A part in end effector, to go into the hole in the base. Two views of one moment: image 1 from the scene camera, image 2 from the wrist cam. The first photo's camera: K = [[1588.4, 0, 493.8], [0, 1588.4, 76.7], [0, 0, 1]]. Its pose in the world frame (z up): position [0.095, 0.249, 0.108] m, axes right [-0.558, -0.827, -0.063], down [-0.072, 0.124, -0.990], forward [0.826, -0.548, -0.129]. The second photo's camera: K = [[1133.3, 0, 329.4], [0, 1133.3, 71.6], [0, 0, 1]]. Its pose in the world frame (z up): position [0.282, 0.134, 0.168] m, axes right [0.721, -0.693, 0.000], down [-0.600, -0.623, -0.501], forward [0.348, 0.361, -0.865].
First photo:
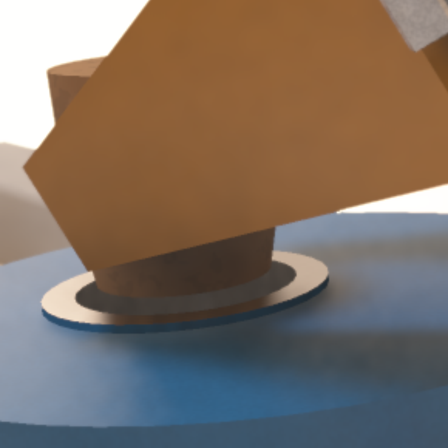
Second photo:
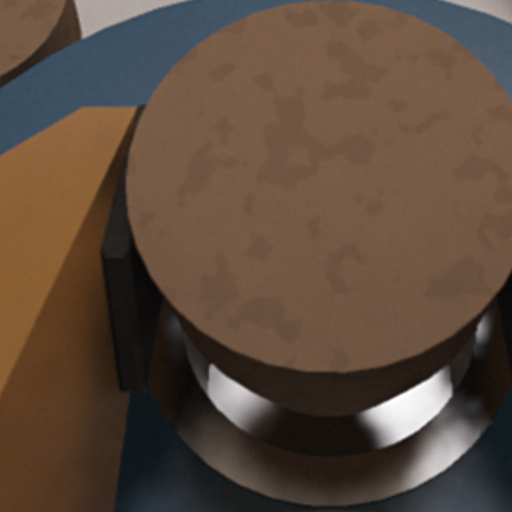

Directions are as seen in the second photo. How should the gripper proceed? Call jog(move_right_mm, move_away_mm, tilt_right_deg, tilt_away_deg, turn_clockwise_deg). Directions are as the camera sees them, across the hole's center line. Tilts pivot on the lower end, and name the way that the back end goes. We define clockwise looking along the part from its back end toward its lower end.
jog(0.0, -0.2, 0, 0, 0)
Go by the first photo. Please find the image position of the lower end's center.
[184, 274]
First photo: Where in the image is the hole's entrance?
[187, 284]
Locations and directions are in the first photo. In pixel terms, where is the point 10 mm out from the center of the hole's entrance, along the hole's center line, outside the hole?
[180, 217]
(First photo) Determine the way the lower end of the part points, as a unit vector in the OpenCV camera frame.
[0.06, 0.99, 0.13]
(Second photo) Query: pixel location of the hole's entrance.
[329, 303]
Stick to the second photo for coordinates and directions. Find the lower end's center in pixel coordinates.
[329, 296]
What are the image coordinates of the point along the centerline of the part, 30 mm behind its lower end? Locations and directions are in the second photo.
[329, 177]
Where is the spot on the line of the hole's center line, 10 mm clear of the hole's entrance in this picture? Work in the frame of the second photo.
[329, 270]
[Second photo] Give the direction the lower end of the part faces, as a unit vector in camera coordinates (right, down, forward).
[0.00, 0.50, 0.87]
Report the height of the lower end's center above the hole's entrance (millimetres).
1 mm
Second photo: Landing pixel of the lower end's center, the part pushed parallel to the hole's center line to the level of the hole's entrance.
[329, 301]
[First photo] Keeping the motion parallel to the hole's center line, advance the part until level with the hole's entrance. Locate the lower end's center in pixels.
[185, 284]
